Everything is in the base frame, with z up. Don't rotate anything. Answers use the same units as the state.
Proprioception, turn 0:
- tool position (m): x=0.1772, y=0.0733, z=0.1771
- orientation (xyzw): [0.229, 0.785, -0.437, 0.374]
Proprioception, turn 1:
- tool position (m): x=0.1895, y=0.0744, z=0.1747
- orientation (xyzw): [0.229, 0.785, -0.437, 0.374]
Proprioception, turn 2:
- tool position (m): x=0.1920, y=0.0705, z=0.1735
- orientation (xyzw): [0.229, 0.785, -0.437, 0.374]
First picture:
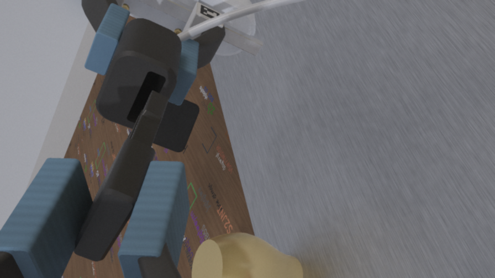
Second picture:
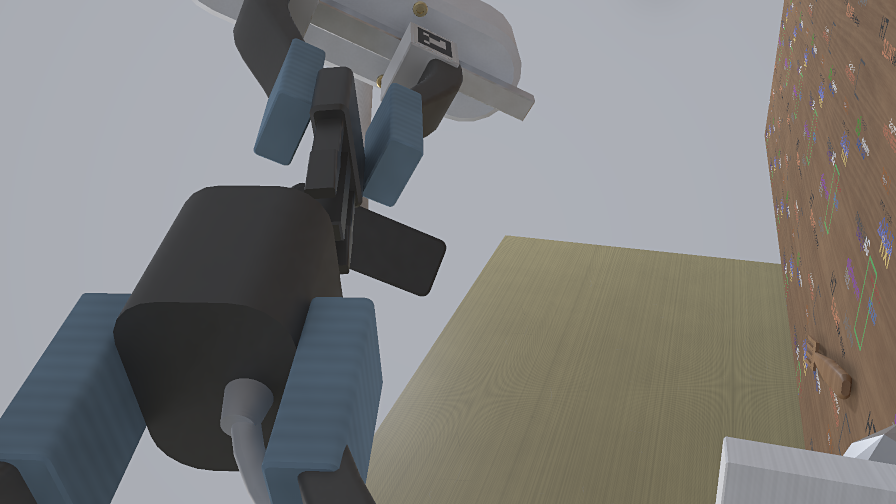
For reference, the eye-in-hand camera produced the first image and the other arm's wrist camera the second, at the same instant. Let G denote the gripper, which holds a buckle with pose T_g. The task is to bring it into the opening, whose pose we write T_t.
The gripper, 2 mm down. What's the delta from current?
x=0.0000, y=0.0000, z=-0.0020
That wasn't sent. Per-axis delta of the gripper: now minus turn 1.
x=0.0025, y=-0.0039, z=-0.0012
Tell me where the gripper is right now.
x=0.1920, y=0.0705, z=0.1735
